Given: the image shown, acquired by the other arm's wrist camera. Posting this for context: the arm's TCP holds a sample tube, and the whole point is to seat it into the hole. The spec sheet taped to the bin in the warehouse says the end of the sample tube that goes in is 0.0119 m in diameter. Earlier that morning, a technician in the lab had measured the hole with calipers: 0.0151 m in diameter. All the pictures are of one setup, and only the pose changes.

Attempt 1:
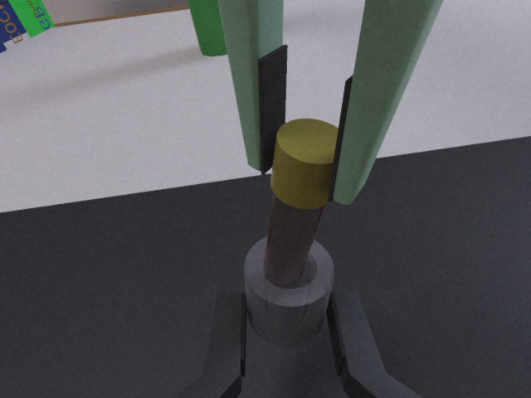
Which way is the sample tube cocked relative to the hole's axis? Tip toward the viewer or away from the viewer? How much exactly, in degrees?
Away, 5°
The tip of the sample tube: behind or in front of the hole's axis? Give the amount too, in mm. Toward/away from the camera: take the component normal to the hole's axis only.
In front, 4.6 mm
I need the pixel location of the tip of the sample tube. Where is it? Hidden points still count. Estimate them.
[282, 268]

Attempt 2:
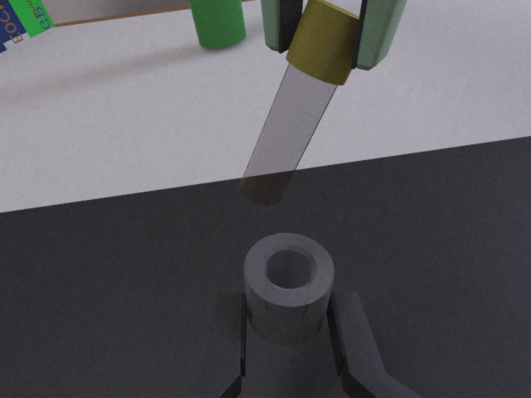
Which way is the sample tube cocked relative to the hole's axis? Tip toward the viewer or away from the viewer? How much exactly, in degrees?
Toward, 7°
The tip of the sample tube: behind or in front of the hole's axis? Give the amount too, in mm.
Behind, 4.6 mm
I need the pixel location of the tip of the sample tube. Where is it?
[259, 192]

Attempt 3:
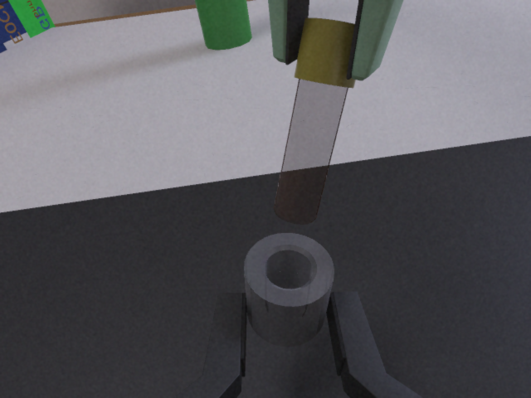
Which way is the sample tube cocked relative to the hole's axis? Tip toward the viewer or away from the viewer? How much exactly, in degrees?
Toward, 20°
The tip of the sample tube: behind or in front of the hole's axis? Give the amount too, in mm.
Behind, 0.9 mm
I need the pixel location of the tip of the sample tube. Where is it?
[294, 215]

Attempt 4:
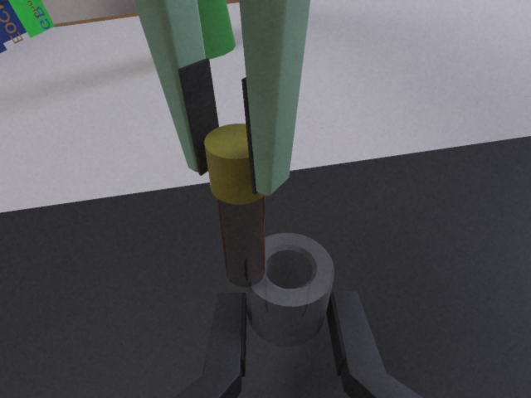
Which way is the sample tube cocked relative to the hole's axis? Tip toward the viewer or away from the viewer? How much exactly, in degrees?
0°
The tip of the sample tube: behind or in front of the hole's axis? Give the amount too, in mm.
In front, 2.6 mm
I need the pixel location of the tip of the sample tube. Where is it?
[245, 272]

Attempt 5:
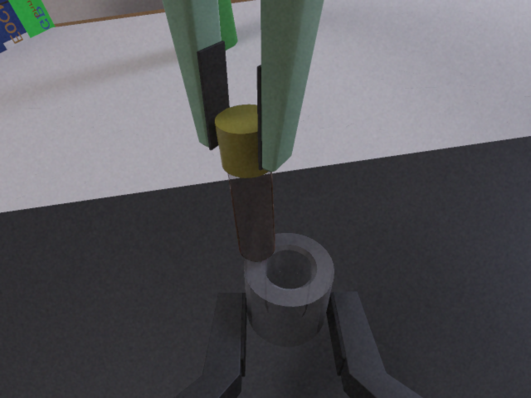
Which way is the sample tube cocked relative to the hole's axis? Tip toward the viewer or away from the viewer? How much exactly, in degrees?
0°
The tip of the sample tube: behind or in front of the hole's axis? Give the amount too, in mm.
Behind, 6.3 mm
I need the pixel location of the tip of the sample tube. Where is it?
[257, 248]

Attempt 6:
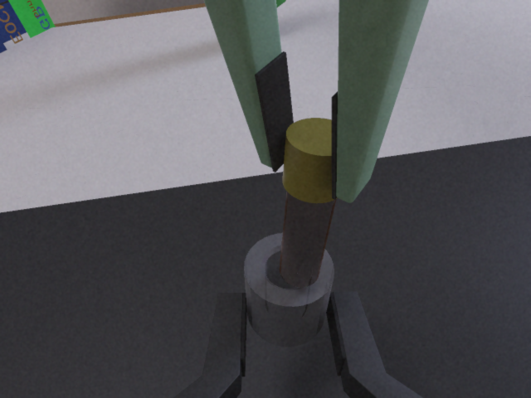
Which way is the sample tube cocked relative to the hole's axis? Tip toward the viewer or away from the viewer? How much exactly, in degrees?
Away, 1°
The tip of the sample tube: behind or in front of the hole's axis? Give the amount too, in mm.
In front, 3.9 mm
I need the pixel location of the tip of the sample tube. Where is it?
[299, 271]

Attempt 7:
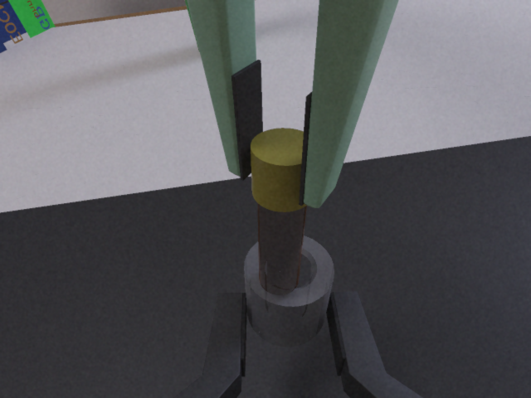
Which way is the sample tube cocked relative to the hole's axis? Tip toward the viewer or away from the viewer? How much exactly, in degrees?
0°
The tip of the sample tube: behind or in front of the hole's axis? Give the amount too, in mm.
In front, 5.9 mm
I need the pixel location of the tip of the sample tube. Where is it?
[278, 279]

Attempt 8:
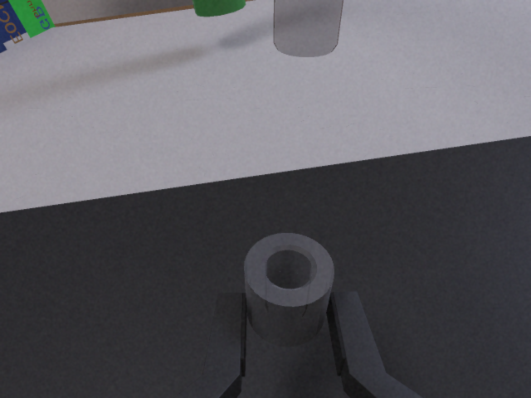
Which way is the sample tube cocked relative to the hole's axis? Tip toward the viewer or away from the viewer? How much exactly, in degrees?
0°
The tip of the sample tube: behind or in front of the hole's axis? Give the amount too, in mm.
0.0 mm
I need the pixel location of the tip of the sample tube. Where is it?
[304, 47]
